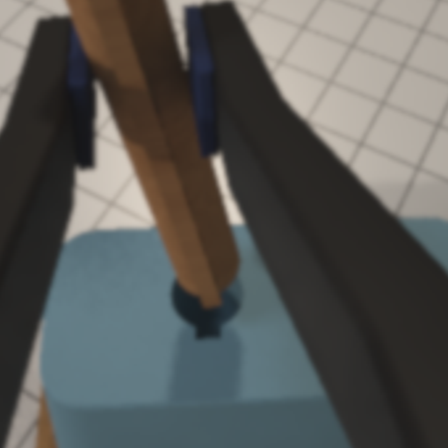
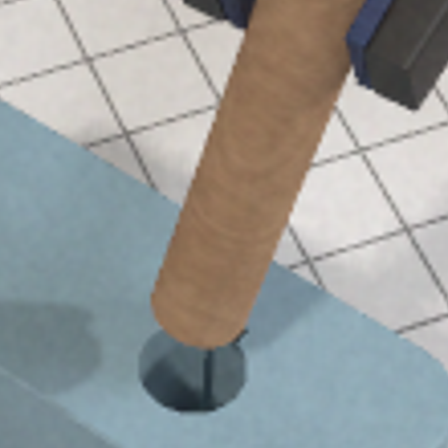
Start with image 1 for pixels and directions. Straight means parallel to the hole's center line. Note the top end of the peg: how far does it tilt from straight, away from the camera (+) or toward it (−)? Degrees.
-7°

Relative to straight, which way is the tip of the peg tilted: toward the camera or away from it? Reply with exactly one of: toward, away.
away

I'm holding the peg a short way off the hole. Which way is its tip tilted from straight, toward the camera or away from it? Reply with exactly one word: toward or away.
away

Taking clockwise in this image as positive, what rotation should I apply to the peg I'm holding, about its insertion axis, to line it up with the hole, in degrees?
+5°

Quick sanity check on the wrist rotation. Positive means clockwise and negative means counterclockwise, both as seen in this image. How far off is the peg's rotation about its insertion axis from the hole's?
-5°

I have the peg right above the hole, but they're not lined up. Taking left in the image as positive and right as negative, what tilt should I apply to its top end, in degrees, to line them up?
-8°

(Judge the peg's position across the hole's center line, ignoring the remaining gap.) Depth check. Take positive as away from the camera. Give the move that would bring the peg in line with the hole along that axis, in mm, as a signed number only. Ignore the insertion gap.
+1.0

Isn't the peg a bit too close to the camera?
Yes
